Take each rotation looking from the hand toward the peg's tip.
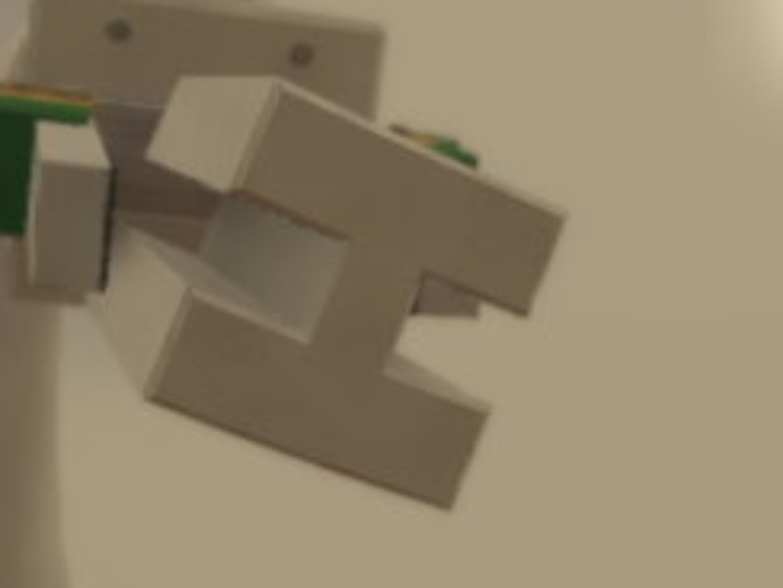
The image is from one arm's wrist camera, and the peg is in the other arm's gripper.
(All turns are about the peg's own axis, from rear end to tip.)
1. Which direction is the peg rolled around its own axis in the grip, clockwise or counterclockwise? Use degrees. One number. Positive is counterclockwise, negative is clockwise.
18.5
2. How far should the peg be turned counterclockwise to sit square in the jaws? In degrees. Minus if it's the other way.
-18.5
